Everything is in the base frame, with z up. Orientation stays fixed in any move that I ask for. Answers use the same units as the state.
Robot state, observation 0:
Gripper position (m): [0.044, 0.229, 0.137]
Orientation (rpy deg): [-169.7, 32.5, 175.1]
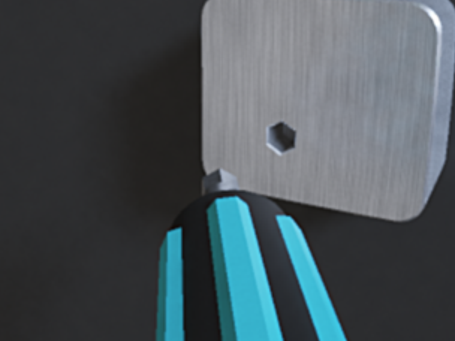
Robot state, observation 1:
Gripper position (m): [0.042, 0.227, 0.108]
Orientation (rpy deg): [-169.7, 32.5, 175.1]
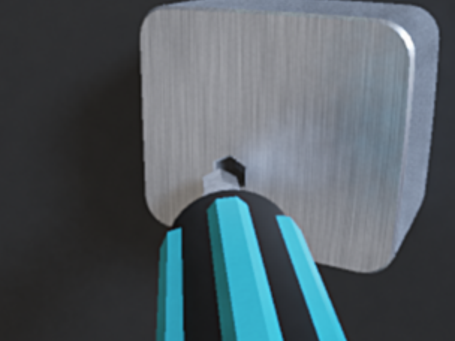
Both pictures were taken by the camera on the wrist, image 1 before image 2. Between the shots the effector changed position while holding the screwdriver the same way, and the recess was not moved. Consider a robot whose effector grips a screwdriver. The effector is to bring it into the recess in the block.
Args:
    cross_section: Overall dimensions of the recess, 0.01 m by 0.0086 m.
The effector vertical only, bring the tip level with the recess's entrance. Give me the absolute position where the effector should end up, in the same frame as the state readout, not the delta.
[0.042, 0.227, 0.102]
